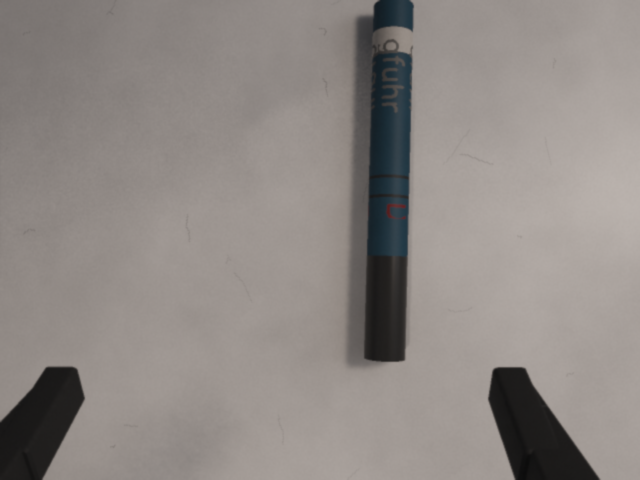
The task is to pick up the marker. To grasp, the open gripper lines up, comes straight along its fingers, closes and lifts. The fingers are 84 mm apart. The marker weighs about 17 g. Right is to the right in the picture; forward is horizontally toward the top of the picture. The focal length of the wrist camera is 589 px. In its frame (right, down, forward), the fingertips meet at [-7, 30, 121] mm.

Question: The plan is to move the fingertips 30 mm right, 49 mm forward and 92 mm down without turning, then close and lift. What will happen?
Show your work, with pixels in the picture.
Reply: Open fingertips: [272, 198] and [503, 197]
Their height above the table: 26 mm
Way in: clear.
Between the pads: nothing. They close 9 mm short of it.
Answer: The fingers miss it, and close on air.

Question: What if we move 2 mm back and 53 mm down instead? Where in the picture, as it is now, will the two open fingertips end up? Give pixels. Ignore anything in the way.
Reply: [158, 355] and [441, 355]

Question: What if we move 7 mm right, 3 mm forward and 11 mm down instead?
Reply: [131, 358] and [506, 359]

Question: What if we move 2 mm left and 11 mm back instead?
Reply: [70, 436] and [479, 437]

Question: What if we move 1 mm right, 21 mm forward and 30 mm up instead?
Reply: [6, 288] and [543, 287]

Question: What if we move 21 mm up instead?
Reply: [29, 407] and [522, 408]
